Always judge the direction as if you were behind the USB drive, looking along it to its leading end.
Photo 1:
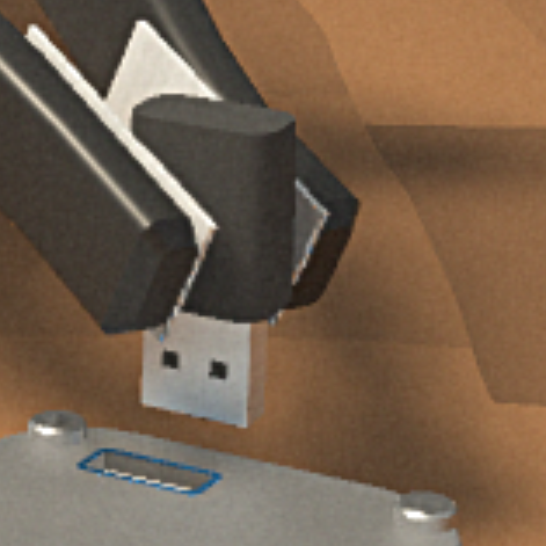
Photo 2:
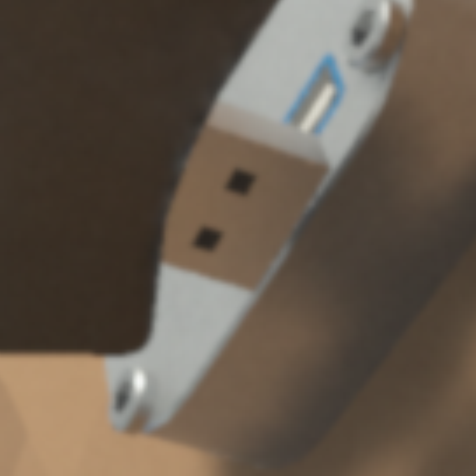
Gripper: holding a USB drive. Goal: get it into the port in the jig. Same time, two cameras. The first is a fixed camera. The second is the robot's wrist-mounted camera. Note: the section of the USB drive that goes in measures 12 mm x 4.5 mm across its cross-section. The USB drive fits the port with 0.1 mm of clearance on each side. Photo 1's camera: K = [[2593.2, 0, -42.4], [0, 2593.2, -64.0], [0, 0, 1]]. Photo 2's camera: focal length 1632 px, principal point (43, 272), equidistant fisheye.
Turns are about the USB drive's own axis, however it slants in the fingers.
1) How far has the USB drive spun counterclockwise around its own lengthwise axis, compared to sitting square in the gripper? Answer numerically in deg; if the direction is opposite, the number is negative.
24.6
